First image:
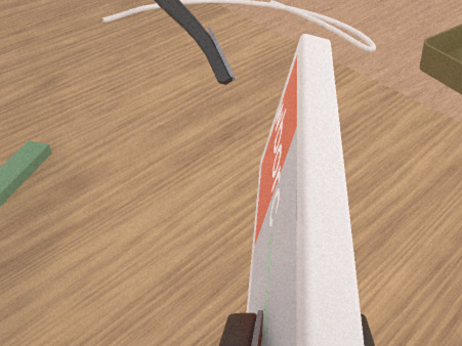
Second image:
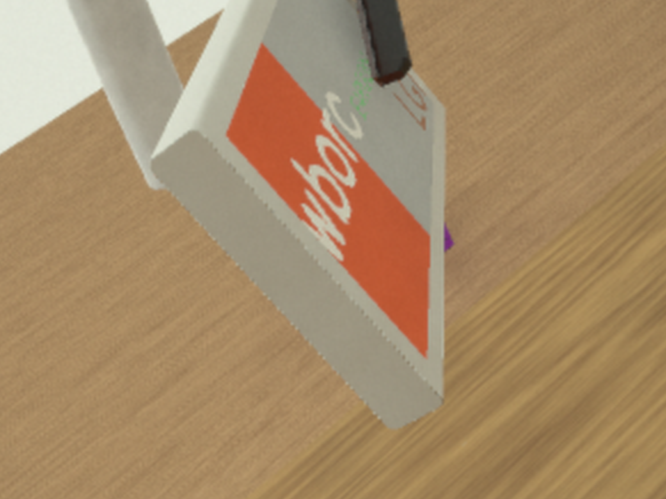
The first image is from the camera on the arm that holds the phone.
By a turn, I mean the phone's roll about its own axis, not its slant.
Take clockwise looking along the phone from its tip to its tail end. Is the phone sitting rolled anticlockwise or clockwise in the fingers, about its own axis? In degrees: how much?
Anticlockwise, 16°
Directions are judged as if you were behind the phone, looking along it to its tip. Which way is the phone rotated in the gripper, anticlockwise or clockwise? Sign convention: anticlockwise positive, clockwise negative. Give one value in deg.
-16
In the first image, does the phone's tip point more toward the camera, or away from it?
Away
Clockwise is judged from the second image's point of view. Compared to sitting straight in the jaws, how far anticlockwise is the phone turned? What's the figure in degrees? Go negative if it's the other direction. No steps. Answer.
16
